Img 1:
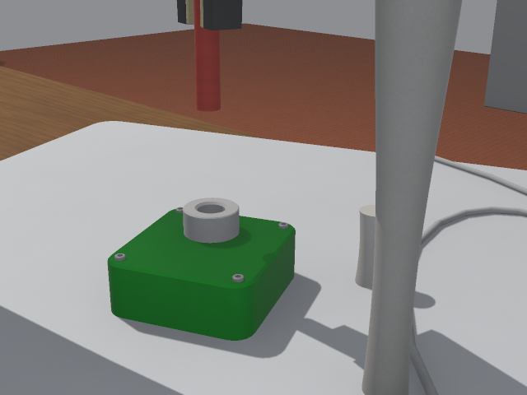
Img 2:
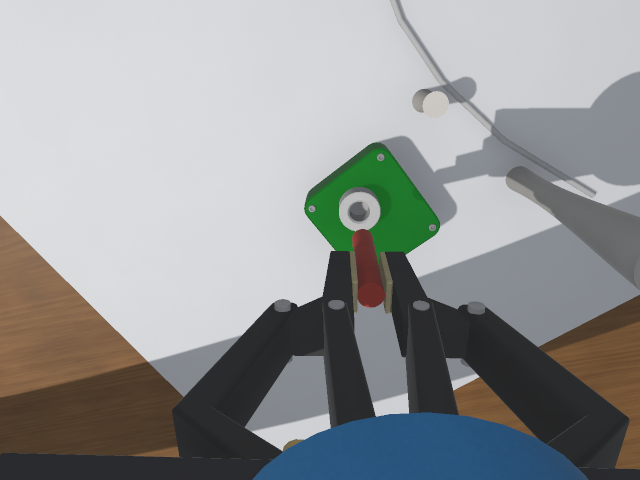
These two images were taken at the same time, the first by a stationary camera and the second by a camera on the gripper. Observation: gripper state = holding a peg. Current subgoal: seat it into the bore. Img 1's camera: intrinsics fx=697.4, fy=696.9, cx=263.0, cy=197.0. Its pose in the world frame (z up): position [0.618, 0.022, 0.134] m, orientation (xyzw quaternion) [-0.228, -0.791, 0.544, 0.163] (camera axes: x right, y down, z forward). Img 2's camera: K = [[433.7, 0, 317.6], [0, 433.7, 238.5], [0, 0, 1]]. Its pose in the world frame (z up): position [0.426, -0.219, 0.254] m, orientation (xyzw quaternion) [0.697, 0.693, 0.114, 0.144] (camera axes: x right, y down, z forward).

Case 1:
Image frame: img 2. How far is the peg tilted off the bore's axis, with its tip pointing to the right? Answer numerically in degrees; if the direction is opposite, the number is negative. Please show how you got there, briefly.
Tip at [362, 238]
50 mm back along its center line: [370, 290]
If it were straight, that would be at [370, 291]
The difference has a component of 0.4 px to the left
At about 2.94 px/mm, that's 0.4 / 2.94 = 0.1 mm
Its tail end leans asin(0.1 / 50) = 0° that way
Answer: 0
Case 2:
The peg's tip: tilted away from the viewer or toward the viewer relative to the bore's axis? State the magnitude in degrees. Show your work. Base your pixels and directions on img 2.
If it were straight, the peg would be seen about 21° from end-on
It's seen about 21° from end-on
Its tail end leans 21 - 21 = 0°
Answer: 0°
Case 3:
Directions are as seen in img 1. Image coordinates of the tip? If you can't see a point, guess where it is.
[208, 108]
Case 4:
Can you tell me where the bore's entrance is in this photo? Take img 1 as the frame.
[211, 207]
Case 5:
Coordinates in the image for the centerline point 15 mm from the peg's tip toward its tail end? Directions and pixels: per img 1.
[207, 68]
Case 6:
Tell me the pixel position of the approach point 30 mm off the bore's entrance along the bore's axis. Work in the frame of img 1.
[209, 134]
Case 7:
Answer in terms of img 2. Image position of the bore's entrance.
[359, 212]
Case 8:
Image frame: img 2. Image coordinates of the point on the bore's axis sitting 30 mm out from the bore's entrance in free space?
[363, 231]
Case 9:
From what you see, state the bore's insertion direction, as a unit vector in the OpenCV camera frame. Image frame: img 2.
[0.04, -0.36, 0.93]
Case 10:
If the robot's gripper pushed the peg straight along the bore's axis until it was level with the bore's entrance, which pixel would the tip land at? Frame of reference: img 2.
[358, 212]
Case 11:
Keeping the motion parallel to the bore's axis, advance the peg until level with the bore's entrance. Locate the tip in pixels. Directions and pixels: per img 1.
[210, 206]
